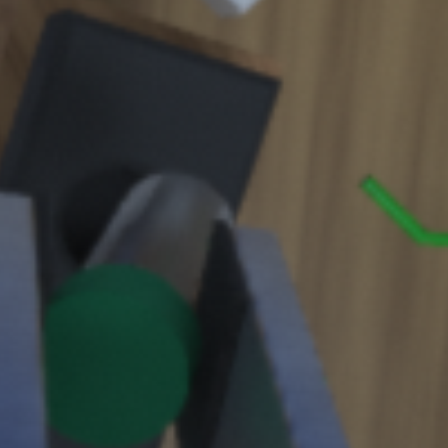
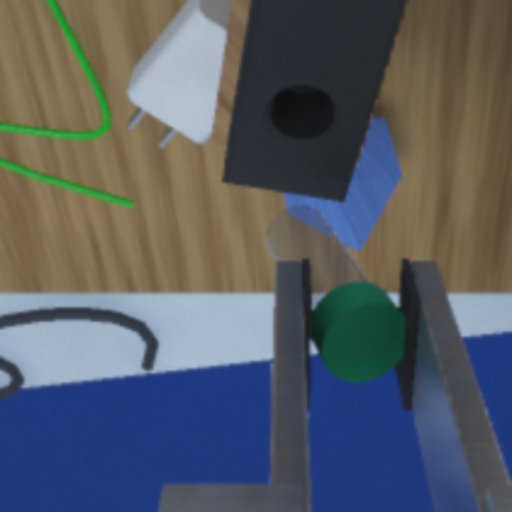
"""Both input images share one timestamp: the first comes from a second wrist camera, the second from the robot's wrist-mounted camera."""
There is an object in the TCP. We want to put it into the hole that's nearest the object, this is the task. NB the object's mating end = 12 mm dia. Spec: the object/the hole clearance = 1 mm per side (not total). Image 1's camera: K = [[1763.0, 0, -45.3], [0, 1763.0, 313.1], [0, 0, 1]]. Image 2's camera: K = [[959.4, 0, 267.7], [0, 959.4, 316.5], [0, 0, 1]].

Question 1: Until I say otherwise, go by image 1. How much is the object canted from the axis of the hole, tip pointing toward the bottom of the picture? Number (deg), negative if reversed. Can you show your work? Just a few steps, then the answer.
Tip at (176, 225)
30 mm back along its center line: (124, 329)
If it were straight, that would be at (247, 247)
The difference has a component of 84.7 px toward the bottom of the picture
At about 11.29 px/mm, that's 84.7 / 11.29 = 7.5 mm
Its tail end leans asin(7.5 / 30) = 14° that way, so its tip points toward the top of the picture
Final answer: -14
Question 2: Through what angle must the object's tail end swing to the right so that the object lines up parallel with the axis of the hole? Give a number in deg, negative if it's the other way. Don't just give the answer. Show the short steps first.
Tip at (176, 225)
30 mm back along its center line: (124, 329)
If it were straight, that would be at (247, 247)
The difference has a component of 114.5 px to the left
At about 11.19 px/mm, that's 114.5 / 11.19 = 10.2 mm
Its tail end leans asin(10.2 / 30) = 20° that way, so its tip points to the right
Final answer: 20
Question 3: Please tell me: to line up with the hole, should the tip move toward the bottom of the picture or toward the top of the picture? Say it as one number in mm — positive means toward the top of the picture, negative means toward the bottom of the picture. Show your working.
Tip at (176, 225), hole at (119, 225)
Gap along the axis ≈ 32.5 mm
Pushed straight in, it lands at (122, 207)
Its miss has a component of 17.3 px toward the top of the picture
Scale that way ≈ 8.16 px/mm
Offset = 17.3 / 8.16 = 2.1 mm
Final answer: -2.1
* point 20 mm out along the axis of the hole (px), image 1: (150, 236)
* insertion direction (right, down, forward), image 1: [-0.08, -0.11, 0.99]
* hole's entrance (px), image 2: (302, 116)
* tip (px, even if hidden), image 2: (296, 232)
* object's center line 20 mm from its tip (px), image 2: (328, 283)
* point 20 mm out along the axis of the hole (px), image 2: (298, 179)
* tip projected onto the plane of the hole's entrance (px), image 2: (301, 124)
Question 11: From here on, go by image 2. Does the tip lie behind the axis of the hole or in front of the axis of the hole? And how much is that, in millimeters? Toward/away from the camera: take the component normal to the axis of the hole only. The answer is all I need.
2.2 mm behind
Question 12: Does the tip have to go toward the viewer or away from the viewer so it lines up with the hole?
toward
